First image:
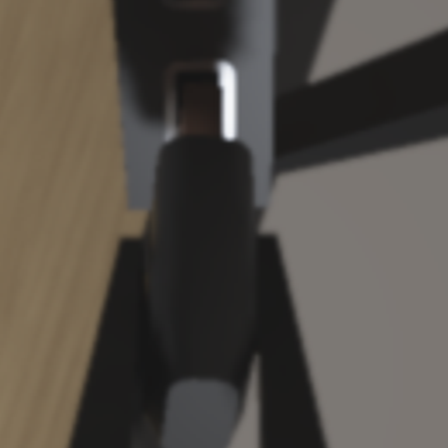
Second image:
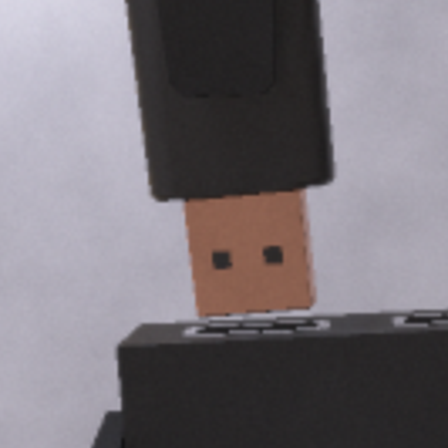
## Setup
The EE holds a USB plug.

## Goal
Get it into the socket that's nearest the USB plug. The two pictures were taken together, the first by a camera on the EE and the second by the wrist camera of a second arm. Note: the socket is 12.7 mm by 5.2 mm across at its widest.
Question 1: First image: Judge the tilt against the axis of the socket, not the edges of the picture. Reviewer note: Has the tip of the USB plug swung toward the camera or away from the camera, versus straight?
The tip has swung 2.7° toward the camera.
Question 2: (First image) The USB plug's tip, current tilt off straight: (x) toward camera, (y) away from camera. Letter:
x
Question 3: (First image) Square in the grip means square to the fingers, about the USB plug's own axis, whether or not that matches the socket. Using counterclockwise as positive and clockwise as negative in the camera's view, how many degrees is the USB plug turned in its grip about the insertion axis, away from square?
-7.2°
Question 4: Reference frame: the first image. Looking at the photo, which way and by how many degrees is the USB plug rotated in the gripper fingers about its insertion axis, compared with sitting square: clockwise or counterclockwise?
clockwise, 7.2°
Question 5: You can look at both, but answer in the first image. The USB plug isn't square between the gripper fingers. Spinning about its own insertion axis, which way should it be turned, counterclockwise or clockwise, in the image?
counterclockwise
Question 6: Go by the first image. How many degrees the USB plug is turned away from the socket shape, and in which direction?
7.2° clockwise
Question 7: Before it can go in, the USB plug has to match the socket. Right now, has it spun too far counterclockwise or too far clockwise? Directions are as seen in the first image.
clockwise
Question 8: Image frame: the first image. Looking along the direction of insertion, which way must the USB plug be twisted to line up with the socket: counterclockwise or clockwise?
counterclockwise
